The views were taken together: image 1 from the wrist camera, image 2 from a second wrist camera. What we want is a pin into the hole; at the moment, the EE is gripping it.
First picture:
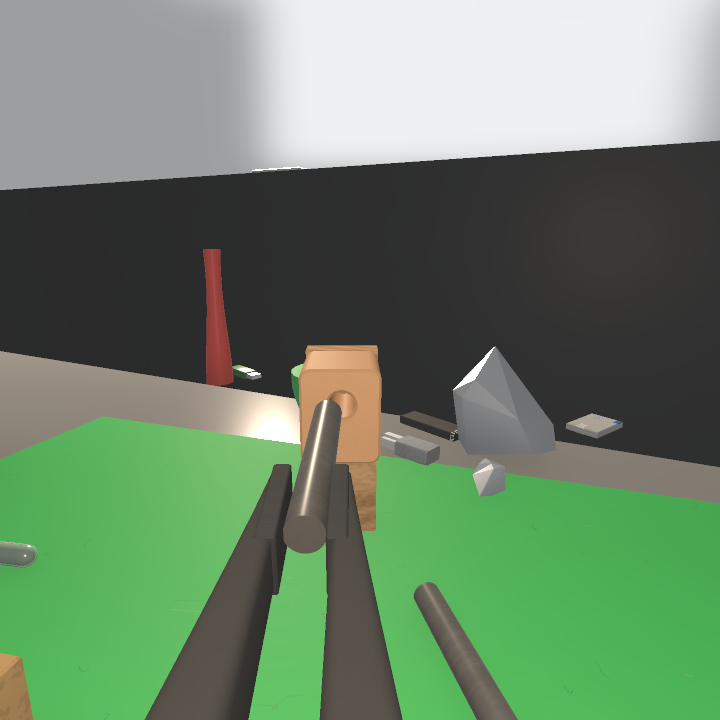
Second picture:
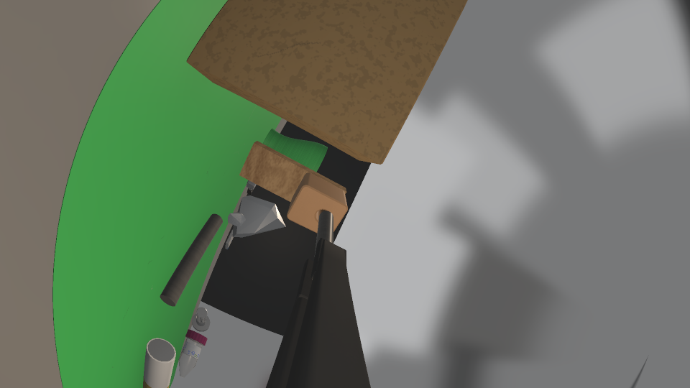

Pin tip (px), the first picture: (328, 412)
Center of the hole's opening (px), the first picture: (341, 405)
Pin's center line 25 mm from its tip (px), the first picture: (322, 439)
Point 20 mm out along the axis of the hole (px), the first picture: (340, 422)
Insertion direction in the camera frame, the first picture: [0.00, -0.24, 0.97]
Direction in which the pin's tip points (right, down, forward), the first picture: [0.03, -0.29, 0.96]
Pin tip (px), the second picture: (326, 217)
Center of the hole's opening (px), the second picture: (322, 216)
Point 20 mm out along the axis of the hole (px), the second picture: (322, 227)
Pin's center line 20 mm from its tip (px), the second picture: (325, 228)
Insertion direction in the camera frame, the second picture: [-0.07, -0.36, 0.93]
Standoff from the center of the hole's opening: 10.6 mm
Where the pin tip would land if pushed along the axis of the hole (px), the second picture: (326, 211)
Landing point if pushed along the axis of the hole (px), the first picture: (329, 404)

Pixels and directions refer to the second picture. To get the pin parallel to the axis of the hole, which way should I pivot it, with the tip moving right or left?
Left

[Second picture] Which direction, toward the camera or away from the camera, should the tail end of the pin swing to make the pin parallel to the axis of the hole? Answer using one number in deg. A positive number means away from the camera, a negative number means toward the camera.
3

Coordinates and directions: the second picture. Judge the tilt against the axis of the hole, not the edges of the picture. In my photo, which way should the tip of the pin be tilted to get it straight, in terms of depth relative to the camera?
Toward the camera

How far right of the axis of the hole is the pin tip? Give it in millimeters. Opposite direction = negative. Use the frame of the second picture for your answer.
3.0

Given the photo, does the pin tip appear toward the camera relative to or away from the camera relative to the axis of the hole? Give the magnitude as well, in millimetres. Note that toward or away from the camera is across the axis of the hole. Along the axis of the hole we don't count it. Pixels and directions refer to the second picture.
4.3 mm toward
